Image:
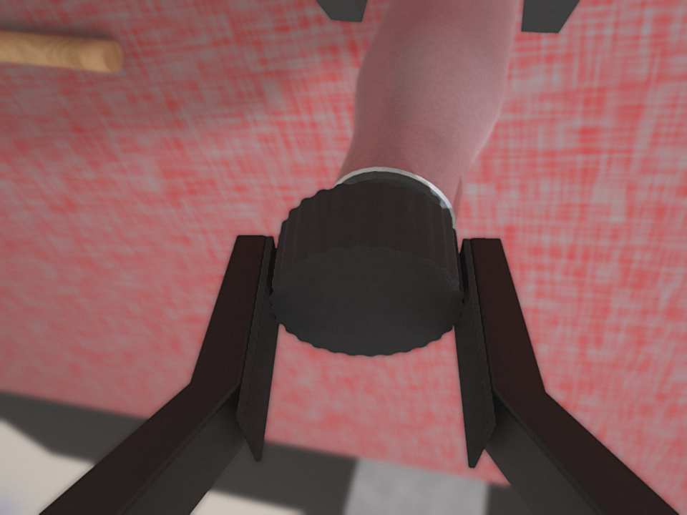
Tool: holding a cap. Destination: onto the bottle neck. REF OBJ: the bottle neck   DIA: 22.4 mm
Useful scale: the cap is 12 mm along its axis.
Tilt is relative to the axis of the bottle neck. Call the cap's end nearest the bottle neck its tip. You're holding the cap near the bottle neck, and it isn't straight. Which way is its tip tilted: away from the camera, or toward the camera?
away
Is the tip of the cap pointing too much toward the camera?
No
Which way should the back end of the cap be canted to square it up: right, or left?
It should be canted left.
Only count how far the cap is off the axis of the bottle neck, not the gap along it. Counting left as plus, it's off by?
2.2 mm
